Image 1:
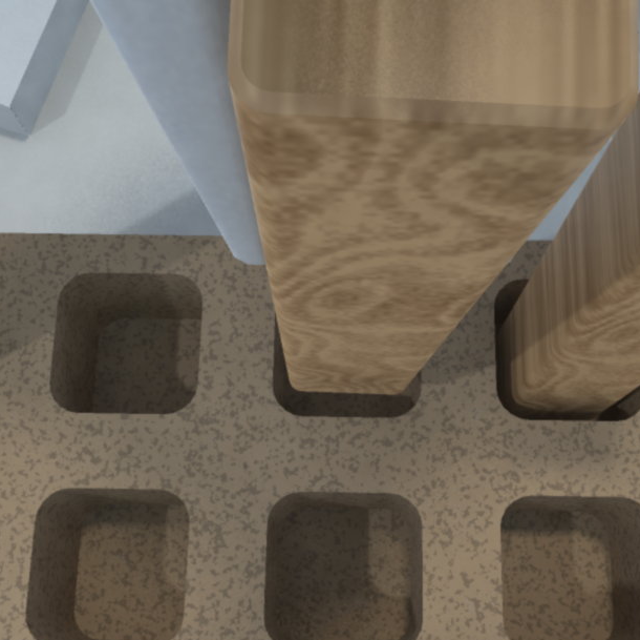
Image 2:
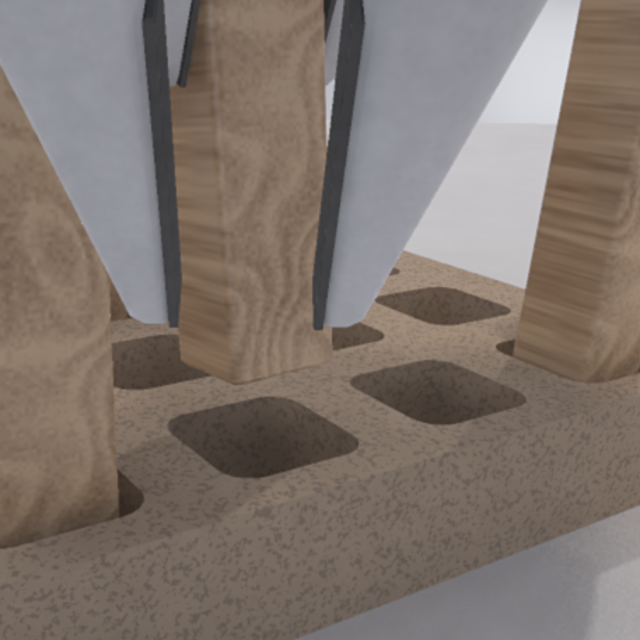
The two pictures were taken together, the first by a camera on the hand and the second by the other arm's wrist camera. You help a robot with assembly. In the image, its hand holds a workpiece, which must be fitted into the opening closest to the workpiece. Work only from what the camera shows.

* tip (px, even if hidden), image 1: [349, 335]
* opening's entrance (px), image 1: [347, 345]
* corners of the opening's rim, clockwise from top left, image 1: [276, 275], [420, 277], [421, 418], [271, 416]
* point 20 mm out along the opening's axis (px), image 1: [348, 300]
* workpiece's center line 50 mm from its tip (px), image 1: [375, 215]
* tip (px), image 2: [255, 362]
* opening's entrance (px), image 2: [261, 433]
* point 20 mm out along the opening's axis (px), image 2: [267, 304]
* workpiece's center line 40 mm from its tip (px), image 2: [236, 61]
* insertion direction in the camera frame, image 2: [-0.01, 0.88, 0.48]
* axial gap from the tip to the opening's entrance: 10.8 mm
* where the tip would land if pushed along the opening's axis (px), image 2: [252, 428]
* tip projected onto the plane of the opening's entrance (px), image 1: [348, 357]
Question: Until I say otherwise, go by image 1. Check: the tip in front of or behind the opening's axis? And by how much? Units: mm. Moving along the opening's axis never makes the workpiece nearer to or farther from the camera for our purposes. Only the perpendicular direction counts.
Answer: in front, 2.0 mm
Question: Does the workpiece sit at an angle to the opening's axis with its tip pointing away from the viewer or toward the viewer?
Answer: away
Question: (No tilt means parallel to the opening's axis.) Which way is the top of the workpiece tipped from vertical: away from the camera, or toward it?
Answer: toward
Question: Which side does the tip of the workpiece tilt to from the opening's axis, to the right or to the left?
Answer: left
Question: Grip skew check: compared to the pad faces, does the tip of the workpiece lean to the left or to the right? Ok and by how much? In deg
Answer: left, 4 degrees
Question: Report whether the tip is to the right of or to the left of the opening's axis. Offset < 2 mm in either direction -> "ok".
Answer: ok
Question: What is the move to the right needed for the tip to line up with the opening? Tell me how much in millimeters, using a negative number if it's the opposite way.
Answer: -0.2
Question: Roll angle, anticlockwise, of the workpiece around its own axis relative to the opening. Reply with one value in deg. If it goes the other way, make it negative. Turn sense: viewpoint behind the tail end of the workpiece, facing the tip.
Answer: -1
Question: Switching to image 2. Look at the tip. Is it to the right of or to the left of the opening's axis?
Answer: left
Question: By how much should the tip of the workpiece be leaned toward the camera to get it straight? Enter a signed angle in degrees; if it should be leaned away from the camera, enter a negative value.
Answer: -4°
